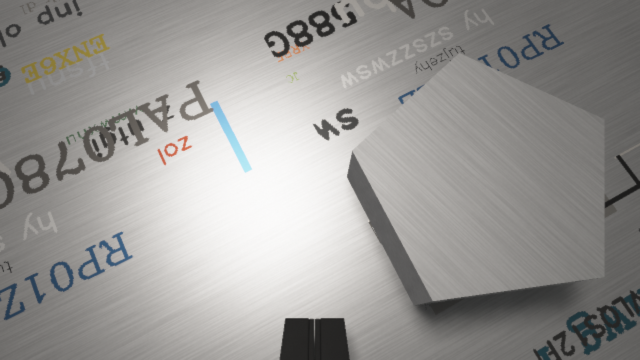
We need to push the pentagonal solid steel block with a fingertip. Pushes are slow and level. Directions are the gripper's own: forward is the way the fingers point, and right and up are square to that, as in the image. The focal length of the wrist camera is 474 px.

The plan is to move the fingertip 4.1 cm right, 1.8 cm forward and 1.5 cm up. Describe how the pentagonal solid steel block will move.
It slides, and turns counterclockwise by about 20° (seen from above).

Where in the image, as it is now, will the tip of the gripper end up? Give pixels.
[461, 247]

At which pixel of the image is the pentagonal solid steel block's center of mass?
[475, 186]

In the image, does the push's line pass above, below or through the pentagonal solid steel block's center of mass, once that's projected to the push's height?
Below it
